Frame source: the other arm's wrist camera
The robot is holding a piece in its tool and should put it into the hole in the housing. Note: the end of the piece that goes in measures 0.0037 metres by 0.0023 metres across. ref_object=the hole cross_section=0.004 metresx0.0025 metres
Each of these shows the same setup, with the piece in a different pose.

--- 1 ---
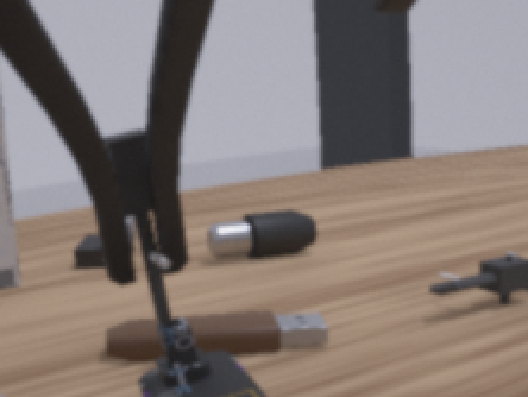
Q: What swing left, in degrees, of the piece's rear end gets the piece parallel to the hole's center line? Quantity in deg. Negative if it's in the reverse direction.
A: +2.1
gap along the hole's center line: 0 mm

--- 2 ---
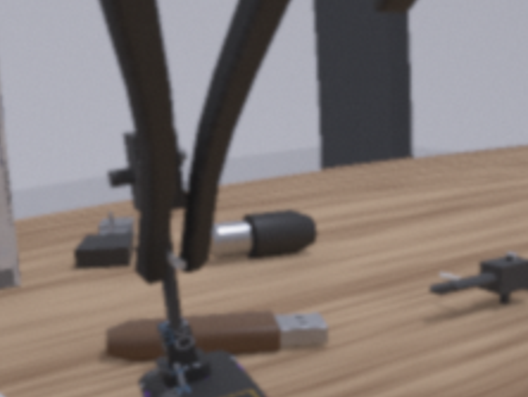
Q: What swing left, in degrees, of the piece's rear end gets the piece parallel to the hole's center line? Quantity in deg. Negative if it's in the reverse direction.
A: +6.2
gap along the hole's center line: 0 mm

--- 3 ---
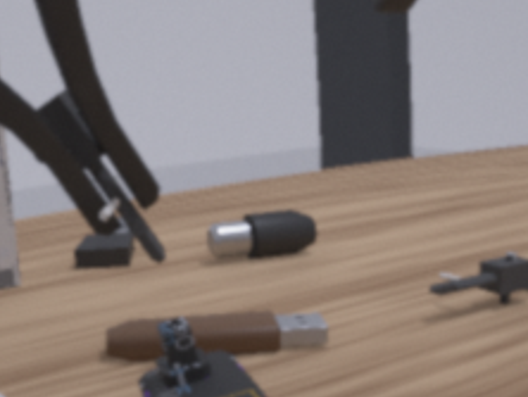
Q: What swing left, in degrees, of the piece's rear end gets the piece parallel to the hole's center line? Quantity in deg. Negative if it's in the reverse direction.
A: -20.9
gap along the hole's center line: 12 mm

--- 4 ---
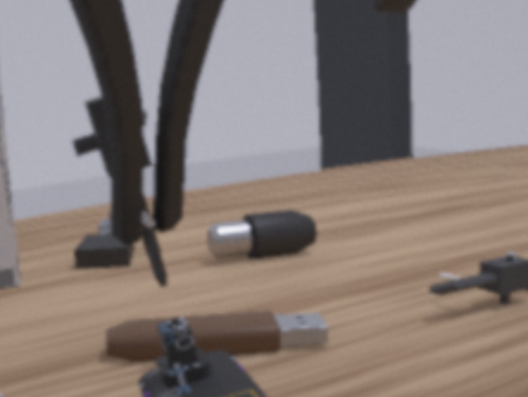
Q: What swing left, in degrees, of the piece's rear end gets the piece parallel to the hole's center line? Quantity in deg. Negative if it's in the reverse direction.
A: -2.3
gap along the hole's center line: 8 mm

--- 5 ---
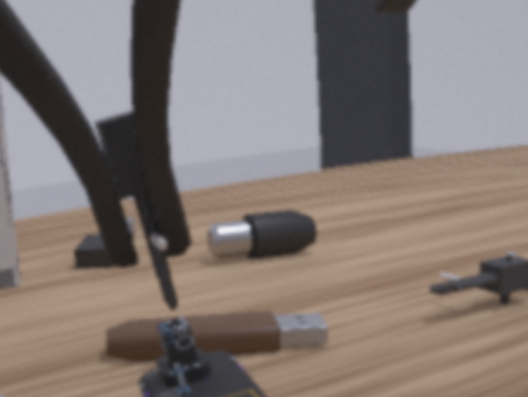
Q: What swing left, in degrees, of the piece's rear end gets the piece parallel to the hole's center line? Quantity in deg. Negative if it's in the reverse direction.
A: -1.9
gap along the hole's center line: 4 mm

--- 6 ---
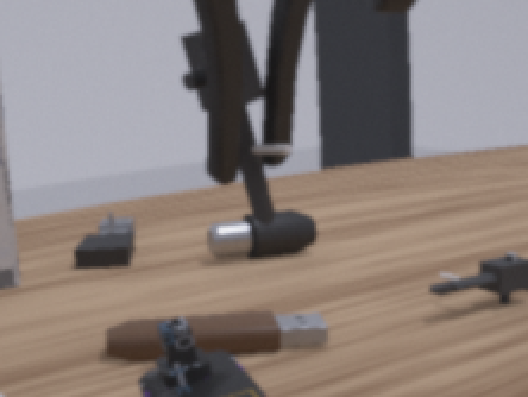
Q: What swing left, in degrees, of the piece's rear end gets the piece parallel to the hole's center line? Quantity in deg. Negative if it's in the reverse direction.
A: -2.8
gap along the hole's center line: 16 mm

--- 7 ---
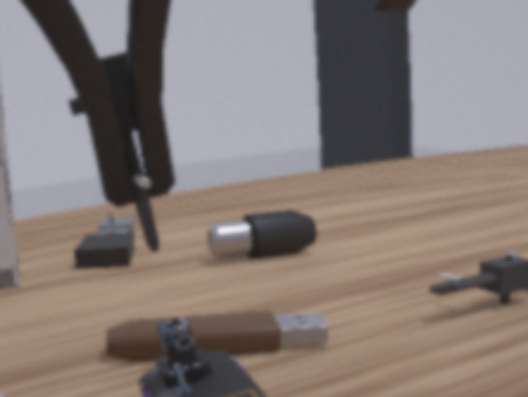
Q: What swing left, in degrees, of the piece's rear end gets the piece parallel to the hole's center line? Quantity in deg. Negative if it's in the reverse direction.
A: 0.0
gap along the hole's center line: 15 mm

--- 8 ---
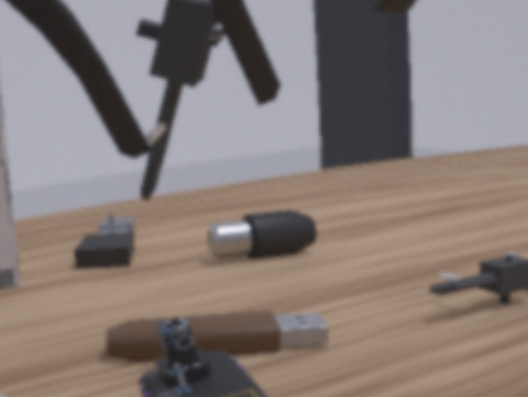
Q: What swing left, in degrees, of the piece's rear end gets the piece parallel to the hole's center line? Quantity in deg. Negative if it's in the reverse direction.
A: +26.1
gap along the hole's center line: 26 mm
